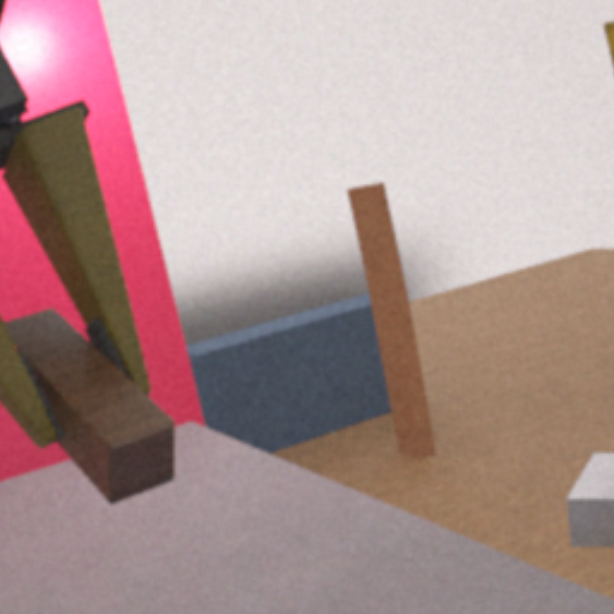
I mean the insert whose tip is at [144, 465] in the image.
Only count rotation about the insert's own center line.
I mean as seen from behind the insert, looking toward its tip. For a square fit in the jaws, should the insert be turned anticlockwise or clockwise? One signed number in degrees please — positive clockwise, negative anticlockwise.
10

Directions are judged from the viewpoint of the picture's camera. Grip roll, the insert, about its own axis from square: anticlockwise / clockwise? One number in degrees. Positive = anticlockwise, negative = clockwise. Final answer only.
-10

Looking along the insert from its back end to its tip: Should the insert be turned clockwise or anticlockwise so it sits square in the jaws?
Clockwise
